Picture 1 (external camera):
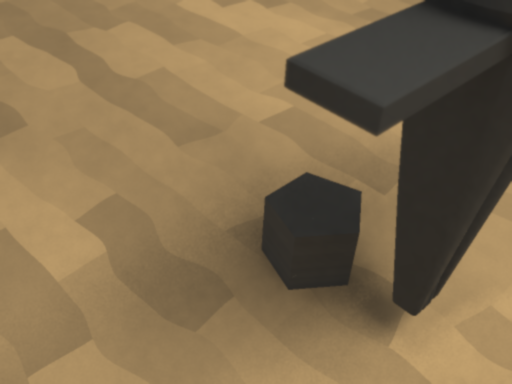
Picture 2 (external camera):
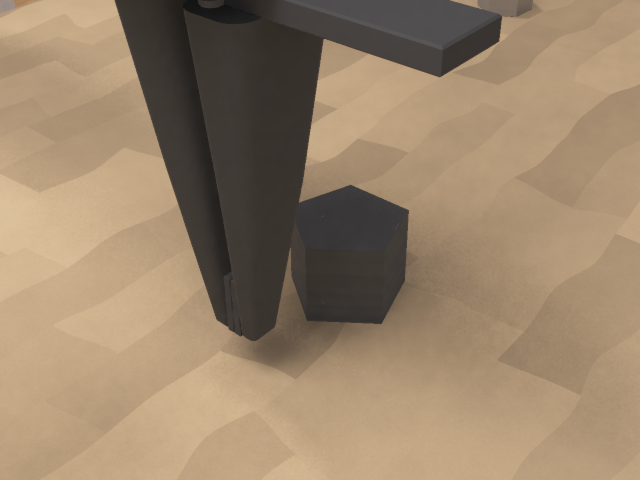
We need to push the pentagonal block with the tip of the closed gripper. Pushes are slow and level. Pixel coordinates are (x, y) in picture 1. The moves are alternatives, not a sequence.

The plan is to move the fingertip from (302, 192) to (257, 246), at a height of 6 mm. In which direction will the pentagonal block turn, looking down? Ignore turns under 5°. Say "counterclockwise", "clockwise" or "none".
counterclockwise

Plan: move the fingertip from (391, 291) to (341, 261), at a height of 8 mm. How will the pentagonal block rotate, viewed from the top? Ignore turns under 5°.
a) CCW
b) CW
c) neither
c

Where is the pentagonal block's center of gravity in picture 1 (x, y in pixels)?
(313, 231)

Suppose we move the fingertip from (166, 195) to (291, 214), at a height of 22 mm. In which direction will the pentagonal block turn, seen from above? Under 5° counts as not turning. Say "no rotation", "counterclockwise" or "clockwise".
no rotation

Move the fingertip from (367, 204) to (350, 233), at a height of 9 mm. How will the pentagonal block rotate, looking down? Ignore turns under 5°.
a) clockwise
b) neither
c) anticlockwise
a

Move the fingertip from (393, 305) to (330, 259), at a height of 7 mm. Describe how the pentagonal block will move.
It slides along with almost no turn.

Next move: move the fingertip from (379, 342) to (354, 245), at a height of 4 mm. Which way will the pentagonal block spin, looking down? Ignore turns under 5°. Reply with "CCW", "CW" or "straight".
CCW

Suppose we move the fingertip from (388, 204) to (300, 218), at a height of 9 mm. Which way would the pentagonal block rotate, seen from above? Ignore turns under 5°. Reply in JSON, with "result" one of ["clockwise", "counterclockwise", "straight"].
{"result": "counterclockwise"}

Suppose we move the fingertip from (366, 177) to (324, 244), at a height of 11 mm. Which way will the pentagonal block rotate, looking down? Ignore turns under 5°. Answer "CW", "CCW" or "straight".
CW

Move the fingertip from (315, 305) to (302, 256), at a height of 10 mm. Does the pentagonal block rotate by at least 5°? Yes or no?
Yes

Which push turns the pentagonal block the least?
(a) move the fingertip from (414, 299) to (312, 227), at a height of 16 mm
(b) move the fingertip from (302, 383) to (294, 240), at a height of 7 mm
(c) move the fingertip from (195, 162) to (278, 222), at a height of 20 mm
(a)

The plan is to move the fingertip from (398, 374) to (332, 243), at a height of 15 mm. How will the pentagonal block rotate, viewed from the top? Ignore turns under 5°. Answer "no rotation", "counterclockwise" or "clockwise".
counterclockwise
